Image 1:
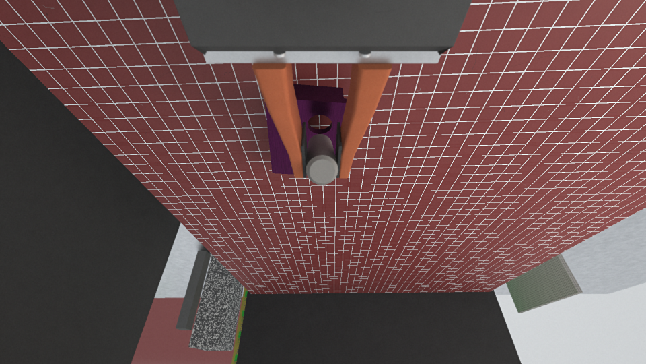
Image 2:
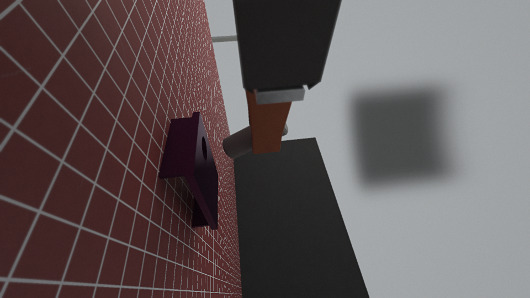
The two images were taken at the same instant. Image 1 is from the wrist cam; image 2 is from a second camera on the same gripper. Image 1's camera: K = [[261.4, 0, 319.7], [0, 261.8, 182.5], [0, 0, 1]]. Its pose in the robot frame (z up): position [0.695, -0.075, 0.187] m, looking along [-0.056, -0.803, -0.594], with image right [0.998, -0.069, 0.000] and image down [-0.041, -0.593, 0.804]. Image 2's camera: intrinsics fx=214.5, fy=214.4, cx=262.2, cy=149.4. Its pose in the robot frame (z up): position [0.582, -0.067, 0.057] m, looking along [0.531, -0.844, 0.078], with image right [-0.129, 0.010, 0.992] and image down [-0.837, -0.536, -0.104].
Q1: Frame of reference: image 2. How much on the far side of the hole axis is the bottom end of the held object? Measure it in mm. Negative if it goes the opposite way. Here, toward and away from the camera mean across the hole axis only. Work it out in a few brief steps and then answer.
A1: Image 2: tip at (227, 149), hole at (204, 148)
Image 1: tip at (319, 145), hole at (319, 124)
Let g be the gap along the axis, d the offset away from image 2's camera, and s the offset downward in image 2
s ≈ 2.8 mm
In image 2 it looks 19.2 mm out along the axis: 0.98 g + 0.18 d = 19.2
In image 1 it looks 0.2 mm across the axis (right is positive): 0.61 d - 0.79 s = 0.2
Solving: g = 18.9 mm, d = 4.0 mm
Answer: +4.0
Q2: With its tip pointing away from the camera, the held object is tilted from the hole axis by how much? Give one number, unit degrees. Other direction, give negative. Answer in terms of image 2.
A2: +22
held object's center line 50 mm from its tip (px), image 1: (322, 169)
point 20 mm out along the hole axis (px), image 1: (319, 142)
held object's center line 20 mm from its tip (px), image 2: (247, 139)
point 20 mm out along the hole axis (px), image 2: (228, 145)
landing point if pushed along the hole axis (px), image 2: (205, 151)
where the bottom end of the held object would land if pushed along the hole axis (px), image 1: (319, 129)
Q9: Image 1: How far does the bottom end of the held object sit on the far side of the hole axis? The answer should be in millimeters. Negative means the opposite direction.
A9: +4.7
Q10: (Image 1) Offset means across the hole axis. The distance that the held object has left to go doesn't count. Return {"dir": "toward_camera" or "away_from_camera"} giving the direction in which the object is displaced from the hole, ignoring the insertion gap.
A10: {"dir": "away_from_camera"}
